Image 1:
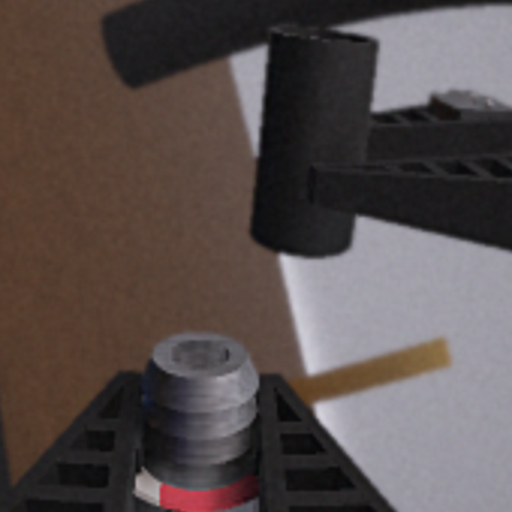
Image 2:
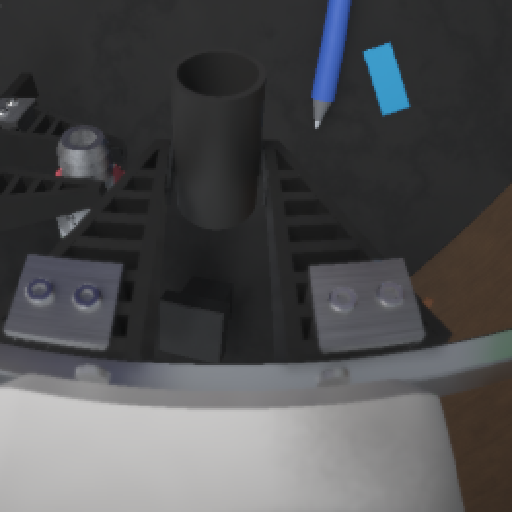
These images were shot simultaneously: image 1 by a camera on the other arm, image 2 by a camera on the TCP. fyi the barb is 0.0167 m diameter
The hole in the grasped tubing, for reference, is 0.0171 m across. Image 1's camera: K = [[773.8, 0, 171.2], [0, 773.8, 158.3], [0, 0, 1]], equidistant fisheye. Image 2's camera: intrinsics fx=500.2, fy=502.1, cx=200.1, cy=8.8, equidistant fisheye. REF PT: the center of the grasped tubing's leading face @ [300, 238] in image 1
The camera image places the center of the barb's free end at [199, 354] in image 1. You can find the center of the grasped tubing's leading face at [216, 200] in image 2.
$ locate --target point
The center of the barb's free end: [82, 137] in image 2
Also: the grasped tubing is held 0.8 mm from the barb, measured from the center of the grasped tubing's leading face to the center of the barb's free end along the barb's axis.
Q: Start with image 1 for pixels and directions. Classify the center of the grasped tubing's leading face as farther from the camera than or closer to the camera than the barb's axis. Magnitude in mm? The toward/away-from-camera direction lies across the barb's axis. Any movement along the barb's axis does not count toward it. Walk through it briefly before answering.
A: Image 1: leading end at [300, 238], barb at [199, 354]
Image 2: leading end at [216, 200], barb at [82, 137]
Let g be the gap along the axis, d the offset away from image 1's camera, and s the offset to the right in image 1
s ≈ 15.2 mm
In image 1 it looks 22.0 mm out along the axis: 0.87 g + 0.49 d - 0.04 s = 22.0
In image 2 it looks 31.0 mm across the axis (right is positive): 0.86 d - 0.5 s = 31.0
Solving: g = 0.7 mm, d = 44.9 mm
Answer: Farther, 44.9 mm
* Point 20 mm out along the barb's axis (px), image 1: [201, 217]
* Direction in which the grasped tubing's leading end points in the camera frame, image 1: [-0.07, 0.96, 0.28]
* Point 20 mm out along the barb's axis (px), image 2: [75, 80]
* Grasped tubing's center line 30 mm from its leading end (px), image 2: [217, 106]
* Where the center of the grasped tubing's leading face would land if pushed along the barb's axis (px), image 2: [216, 202]
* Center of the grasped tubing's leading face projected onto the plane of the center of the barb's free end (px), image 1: [300, 242]
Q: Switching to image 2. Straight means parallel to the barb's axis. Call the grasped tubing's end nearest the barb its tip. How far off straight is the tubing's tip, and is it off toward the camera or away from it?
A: 3°, away from the camera
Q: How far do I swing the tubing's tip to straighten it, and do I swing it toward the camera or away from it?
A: 3°, toward the camera
